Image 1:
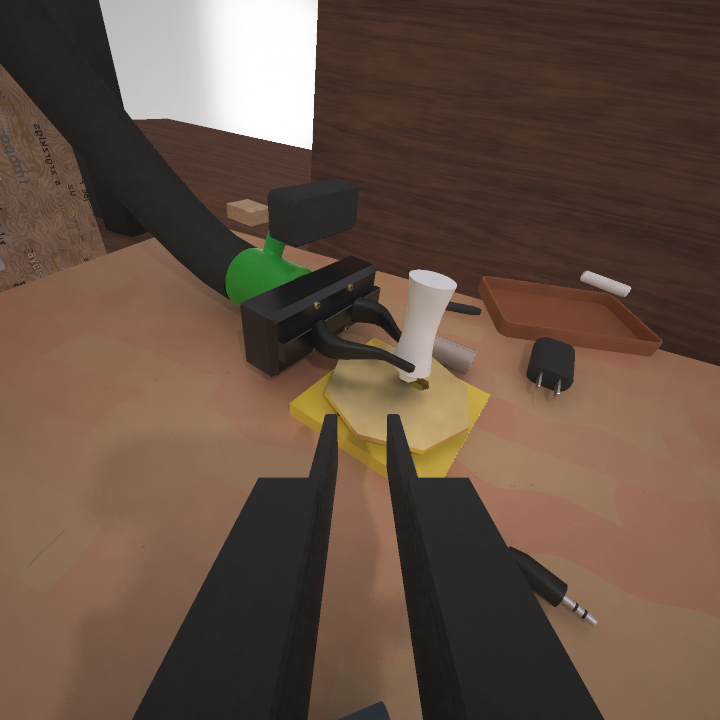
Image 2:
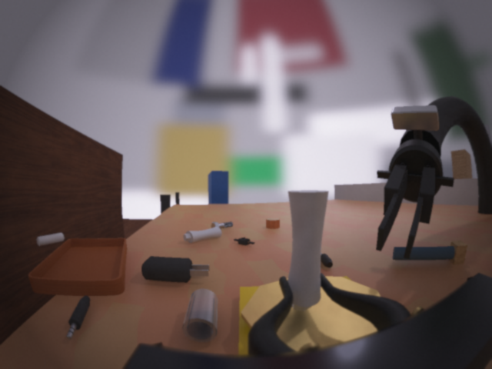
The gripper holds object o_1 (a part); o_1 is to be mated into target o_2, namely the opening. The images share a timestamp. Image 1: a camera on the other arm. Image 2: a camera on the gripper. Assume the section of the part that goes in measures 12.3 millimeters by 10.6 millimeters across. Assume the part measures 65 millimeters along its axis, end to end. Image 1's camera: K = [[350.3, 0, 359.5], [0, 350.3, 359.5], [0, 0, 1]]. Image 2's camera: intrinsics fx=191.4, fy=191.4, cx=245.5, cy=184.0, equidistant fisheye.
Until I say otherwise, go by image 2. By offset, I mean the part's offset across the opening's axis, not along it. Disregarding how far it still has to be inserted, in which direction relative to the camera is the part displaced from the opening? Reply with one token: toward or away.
toward
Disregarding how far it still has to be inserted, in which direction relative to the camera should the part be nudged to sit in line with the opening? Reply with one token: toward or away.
away
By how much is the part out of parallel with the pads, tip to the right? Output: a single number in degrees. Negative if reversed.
+1
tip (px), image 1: [407, 376]
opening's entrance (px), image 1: [419, 383]
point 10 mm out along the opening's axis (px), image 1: [423, 371]
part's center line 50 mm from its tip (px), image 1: [425, 305]
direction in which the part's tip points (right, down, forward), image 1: [-0.11, 0.79, 0.60]
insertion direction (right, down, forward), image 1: [-0.13, 0.77, 0.62]
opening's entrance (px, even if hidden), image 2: [294, 302]
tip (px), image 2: [301, 305]
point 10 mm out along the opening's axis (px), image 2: [295, 288]
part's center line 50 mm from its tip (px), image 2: [307, 221]
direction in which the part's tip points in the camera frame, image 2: [0.02, 1.00, 0.00]
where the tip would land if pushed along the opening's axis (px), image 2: [300, 308]
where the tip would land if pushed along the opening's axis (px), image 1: [407, 379]
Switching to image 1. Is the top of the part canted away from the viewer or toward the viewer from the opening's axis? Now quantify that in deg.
away, 1°
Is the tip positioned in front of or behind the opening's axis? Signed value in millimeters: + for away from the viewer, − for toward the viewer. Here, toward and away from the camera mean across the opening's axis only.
0
